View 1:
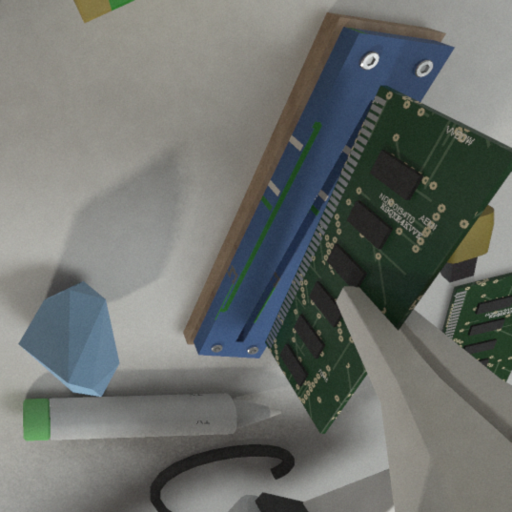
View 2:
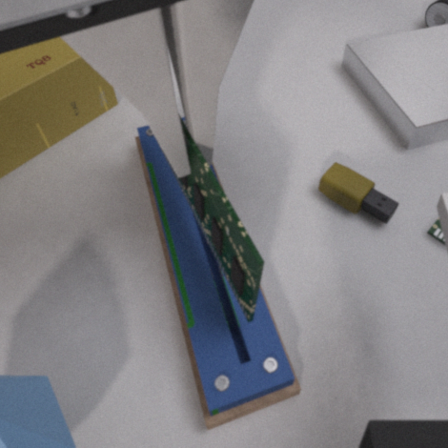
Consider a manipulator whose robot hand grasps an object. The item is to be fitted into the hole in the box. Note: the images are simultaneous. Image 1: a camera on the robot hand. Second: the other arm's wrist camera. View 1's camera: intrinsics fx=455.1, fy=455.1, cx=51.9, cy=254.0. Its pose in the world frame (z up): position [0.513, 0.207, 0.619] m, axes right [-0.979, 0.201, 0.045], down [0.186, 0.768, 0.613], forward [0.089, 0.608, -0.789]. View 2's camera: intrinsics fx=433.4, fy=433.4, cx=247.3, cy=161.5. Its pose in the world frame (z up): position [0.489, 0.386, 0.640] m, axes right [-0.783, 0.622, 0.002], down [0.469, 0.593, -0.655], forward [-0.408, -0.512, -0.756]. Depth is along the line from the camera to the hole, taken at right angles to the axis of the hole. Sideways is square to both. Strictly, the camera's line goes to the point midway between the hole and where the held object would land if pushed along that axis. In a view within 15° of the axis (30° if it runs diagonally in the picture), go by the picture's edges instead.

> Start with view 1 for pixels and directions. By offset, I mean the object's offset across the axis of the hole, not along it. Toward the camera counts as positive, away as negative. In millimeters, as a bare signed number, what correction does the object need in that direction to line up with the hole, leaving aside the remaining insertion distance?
-5.8
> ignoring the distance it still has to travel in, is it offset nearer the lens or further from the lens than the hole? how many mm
nearer the lens, 5.8 mm
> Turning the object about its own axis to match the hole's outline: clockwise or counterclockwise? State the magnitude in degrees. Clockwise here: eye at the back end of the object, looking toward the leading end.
8 degrees clockwise
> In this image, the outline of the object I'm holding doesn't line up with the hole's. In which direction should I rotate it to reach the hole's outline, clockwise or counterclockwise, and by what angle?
Clockwise, 8°.
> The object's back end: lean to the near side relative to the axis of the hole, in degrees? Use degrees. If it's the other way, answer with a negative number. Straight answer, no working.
-3
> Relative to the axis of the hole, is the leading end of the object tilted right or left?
left
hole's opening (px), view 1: [295, 244]
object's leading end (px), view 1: [312, 240]
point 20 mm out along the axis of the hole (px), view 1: [327, 285]
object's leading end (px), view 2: [191, 206]
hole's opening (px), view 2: [203, 232]
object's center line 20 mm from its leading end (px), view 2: [190, 170]
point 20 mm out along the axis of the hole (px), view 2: [199, 200]
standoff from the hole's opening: 7.8 mm
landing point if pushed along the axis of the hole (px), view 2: [193, 218]
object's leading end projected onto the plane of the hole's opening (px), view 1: [300, 226]
